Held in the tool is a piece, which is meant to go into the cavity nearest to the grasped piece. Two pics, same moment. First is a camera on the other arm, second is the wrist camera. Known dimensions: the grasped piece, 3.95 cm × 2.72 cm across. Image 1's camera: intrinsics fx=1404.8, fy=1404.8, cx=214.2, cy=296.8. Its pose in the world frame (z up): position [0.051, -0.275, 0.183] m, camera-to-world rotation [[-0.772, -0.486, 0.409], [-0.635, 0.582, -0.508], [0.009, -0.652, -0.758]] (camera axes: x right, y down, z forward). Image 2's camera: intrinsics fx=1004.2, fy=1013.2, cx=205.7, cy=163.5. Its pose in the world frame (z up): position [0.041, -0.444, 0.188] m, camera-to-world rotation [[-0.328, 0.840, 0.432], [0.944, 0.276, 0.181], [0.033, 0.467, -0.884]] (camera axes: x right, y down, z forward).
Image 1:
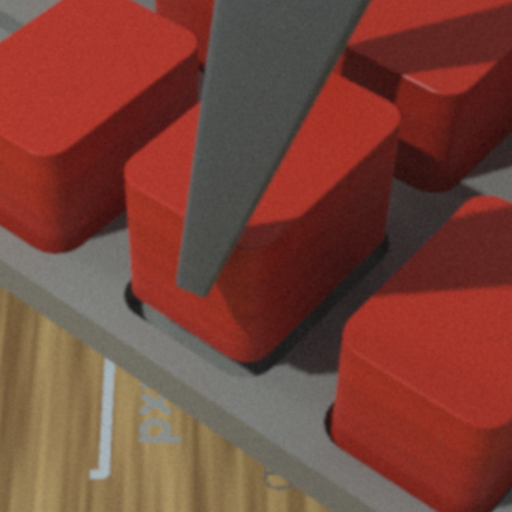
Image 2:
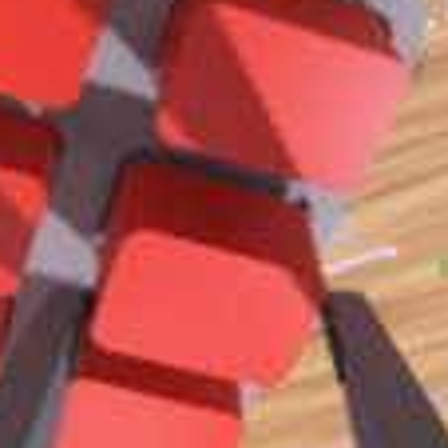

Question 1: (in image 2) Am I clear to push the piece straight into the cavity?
Yes. It's lined up and straight, so push it straight in.

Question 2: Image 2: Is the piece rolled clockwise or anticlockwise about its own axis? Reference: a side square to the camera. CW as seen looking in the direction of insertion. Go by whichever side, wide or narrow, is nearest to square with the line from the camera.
Clockwise

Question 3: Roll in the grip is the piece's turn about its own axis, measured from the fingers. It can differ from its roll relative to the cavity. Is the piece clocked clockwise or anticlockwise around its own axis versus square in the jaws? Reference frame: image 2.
Clockwise

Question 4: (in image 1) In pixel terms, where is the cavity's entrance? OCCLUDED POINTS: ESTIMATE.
[259, 267]

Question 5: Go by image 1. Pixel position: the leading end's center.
[260, 257]

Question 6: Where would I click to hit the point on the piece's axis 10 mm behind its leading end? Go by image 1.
[262, 216]

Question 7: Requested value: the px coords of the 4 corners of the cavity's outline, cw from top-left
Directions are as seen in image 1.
[109, 297], [266, 161], [403, 239], [250, 389]

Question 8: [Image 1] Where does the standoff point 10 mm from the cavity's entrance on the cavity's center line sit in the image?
[261, 226]

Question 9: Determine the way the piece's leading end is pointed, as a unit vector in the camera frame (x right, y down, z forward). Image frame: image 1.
[0.00, 0.65, 0.76]

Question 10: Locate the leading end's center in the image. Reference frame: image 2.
[203, 236]

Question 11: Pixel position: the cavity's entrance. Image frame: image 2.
[201, 230]

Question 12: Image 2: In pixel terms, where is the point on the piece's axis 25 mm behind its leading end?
[208, 308]

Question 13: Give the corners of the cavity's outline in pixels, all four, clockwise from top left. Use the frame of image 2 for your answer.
[126, 141], [320, 198], [269, 310], [85, 261]

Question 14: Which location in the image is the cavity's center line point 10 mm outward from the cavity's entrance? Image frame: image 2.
[202, 256]

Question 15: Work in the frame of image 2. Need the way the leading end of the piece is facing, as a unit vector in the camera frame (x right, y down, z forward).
[-0.04, -0.47, 0.88]

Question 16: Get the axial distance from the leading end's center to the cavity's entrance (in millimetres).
2.8 mm

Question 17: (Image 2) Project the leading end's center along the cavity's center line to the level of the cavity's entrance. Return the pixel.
[202, 229]

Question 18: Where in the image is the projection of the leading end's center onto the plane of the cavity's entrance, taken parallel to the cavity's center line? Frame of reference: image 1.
[259, 269]

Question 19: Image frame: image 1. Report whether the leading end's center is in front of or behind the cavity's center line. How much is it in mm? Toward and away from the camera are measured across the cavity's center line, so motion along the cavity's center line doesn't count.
In front, 0.3 mm

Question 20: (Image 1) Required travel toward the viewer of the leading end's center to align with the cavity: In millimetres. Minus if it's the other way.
-0.3
